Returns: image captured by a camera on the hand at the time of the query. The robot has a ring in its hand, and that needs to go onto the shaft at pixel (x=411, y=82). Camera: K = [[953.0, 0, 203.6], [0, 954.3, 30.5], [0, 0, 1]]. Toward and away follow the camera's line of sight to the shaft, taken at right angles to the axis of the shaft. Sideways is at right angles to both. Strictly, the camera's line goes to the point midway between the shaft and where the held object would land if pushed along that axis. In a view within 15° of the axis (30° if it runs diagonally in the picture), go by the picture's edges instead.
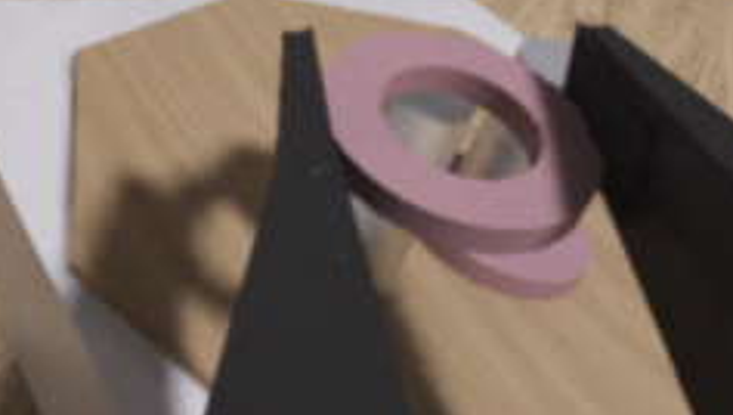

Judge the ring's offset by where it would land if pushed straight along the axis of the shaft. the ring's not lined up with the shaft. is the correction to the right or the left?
to the left
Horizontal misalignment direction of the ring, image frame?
right
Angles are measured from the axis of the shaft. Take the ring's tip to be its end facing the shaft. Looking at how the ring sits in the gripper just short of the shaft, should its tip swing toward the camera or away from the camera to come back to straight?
Its tip should swing 10° toward the camera.
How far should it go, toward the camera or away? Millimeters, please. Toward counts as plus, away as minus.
-22 mm
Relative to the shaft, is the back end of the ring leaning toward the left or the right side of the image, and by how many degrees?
Toward the left side, 2 degrees
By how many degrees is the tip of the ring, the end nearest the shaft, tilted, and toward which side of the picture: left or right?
2° to the right
